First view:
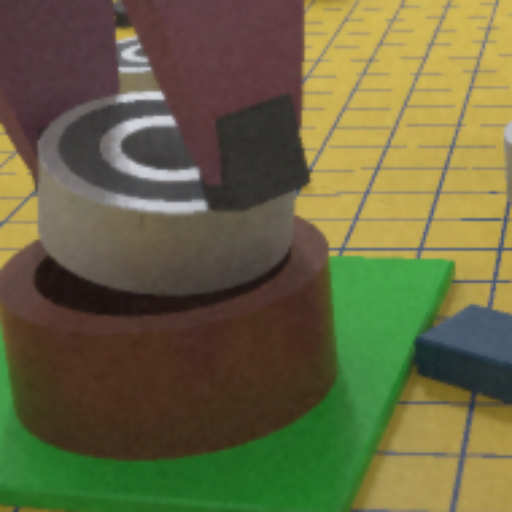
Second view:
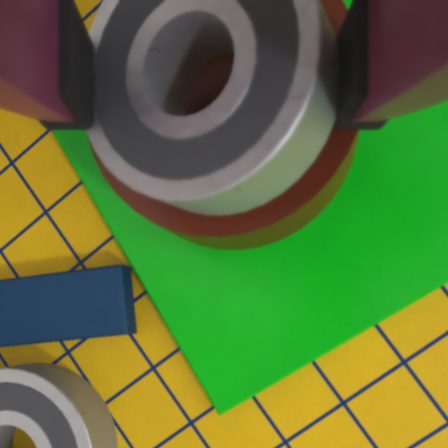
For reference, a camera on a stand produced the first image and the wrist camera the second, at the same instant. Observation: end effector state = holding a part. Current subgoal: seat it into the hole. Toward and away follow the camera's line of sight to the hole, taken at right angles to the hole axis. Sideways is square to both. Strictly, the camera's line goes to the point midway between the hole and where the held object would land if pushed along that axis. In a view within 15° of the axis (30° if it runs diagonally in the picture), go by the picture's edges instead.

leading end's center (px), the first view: [166, 225]
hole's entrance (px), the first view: [163, 261]
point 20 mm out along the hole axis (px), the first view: [150, 151]
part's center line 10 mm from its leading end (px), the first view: [168, 174]
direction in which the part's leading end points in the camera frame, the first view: [-0.08, 0.90, 0.43]
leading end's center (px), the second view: [224, 98]
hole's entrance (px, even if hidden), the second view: [217, 93]
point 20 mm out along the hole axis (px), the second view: [193, 42]
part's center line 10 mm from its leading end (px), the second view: [201, 77]
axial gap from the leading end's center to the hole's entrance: 0.005 m
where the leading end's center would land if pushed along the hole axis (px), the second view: [229, 108]
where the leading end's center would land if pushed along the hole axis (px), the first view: [169, 252]

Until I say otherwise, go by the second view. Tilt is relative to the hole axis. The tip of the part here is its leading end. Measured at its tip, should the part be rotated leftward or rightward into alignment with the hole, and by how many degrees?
Leftward, 12°

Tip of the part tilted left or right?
Right

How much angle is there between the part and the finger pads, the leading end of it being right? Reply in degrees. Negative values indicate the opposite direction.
25

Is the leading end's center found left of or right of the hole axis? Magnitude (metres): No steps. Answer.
0.001 m right

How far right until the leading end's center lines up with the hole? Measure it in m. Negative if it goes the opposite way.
-0.001

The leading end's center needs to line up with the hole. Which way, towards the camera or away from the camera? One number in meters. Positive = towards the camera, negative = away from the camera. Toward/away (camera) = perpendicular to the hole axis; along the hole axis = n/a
-0.004

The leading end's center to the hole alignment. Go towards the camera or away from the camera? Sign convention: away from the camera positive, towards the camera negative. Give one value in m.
0.004

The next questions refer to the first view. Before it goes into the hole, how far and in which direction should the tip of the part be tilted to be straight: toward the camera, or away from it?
10° toward the camera

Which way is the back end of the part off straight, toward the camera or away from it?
Toward the camera, by 10°.
